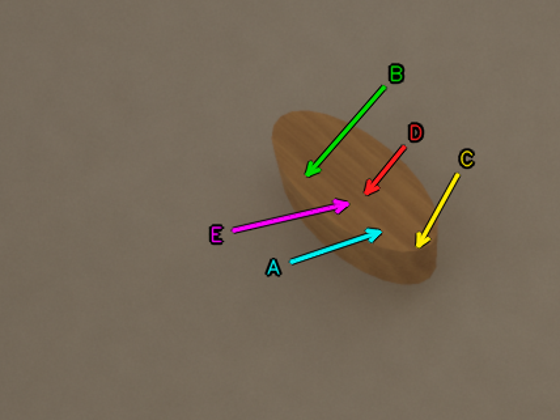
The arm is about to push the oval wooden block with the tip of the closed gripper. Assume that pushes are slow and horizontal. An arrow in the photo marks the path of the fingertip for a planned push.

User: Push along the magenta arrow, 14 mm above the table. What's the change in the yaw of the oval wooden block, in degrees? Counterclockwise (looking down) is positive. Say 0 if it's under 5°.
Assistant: 0
